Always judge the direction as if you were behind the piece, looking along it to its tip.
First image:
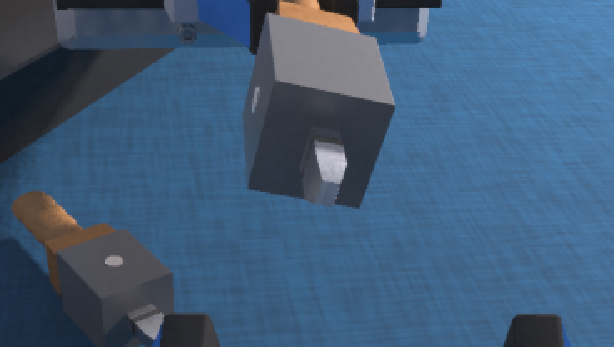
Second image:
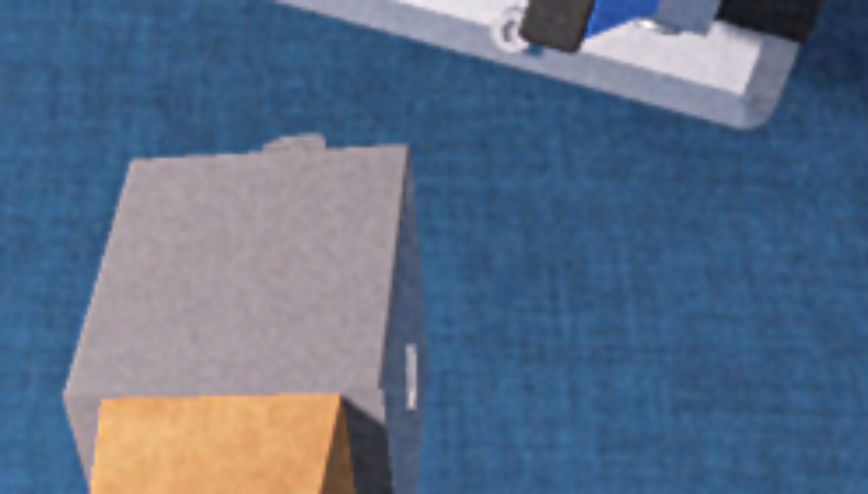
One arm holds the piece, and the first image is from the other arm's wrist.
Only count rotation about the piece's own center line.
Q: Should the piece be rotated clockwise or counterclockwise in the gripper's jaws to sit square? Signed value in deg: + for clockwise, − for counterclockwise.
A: +10
